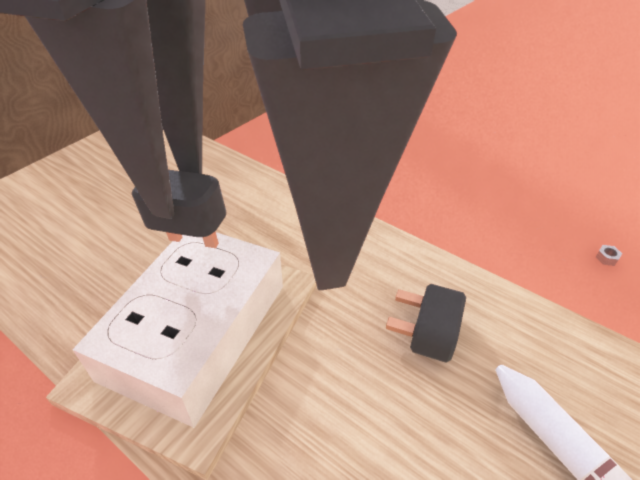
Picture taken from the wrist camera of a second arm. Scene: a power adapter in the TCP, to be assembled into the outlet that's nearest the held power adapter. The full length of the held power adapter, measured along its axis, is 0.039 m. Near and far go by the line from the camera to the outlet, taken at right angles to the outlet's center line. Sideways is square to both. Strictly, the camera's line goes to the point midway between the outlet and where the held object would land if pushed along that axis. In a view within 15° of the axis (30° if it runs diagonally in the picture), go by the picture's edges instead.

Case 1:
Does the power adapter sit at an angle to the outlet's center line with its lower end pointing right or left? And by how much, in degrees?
3° right

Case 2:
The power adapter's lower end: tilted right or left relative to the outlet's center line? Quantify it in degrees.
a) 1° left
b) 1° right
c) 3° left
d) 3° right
d

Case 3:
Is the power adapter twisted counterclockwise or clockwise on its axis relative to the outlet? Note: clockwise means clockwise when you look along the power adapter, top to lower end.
counterclockwise

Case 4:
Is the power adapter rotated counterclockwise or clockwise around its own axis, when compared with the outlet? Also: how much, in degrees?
7° counterclockwise

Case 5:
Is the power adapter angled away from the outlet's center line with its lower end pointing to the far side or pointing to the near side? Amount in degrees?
3° to the near side

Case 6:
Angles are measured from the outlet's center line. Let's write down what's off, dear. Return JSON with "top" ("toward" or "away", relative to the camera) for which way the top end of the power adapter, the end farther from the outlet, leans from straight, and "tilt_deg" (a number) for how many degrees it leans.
{"top": "away", "tilt_deg": 3}

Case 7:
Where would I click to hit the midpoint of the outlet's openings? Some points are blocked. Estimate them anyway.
(200, 266)

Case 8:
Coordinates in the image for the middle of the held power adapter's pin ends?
(194, 242)

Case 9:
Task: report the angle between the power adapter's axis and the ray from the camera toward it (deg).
50

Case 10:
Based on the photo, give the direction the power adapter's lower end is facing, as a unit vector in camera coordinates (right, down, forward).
[0.07, 0.73, 0.68]

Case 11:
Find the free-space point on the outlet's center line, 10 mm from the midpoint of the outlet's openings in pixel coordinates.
(196, 254)

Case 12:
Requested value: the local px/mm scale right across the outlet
1.8

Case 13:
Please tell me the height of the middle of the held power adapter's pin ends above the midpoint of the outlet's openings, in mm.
19.0

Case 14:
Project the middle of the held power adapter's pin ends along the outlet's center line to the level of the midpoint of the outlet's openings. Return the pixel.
(200, 266)

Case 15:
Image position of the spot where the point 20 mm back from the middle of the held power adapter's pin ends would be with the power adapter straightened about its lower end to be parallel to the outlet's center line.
(186, 215)
